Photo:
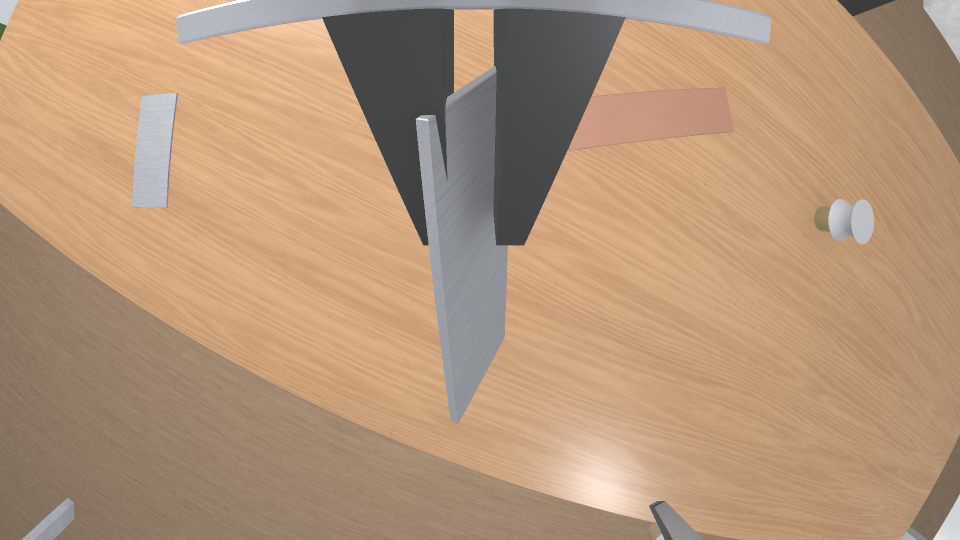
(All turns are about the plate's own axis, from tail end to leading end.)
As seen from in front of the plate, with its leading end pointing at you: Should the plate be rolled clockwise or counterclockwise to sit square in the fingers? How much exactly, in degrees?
24.4 degrees clockwise
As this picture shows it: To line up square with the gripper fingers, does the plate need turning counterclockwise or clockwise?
counterclockwise
